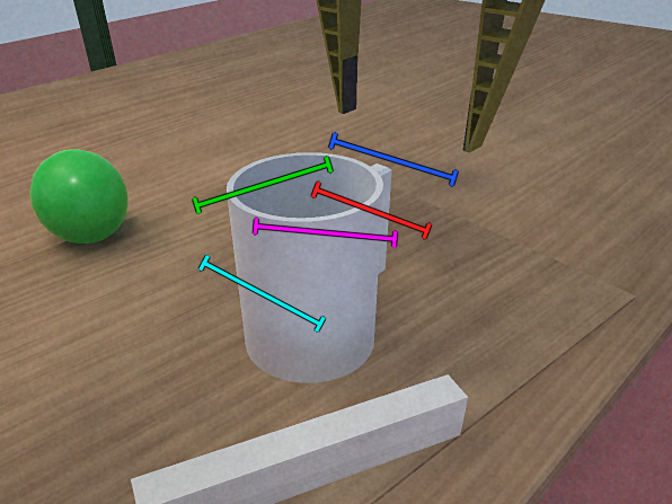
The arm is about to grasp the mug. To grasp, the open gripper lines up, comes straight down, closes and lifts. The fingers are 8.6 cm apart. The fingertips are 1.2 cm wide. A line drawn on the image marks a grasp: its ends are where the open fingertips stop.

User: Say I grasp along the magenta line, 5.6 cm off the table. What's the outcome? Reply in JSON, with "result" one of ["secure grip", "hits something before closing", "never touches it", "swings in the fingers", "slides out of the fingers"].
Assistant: {"result": "secure grip"}
